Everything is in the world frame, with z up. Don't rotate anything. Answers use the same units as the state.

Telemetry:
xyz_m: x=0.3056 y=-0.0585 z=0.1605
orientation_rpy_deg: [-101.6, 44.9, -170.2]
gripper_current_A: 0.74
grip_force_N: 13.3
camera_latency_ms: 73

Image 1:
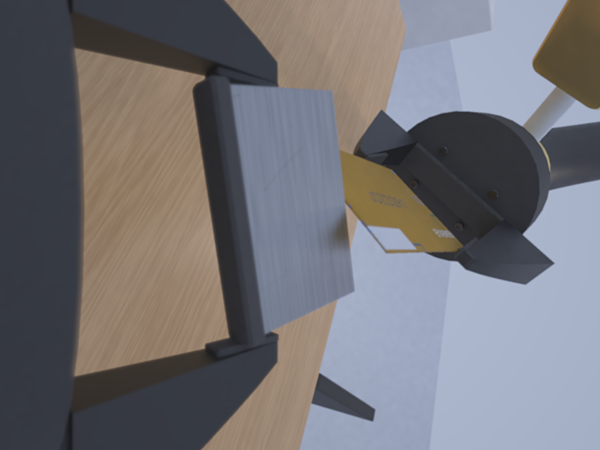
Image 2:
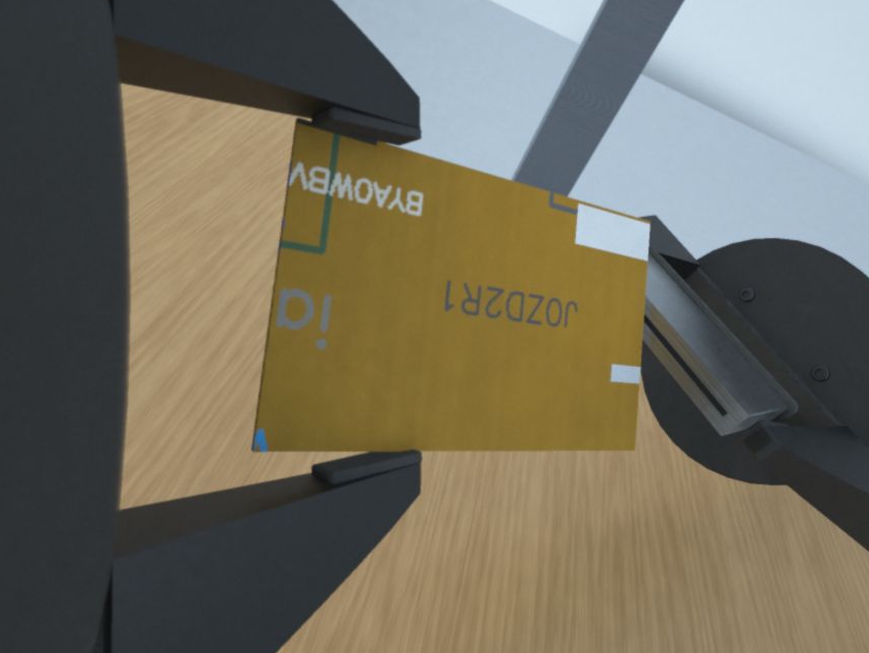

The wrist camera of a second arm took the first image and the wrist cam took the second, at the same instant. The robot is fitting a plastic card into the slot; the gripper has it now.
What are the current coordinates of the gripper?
x=0.3056 y=-0.0585 z=0.1605
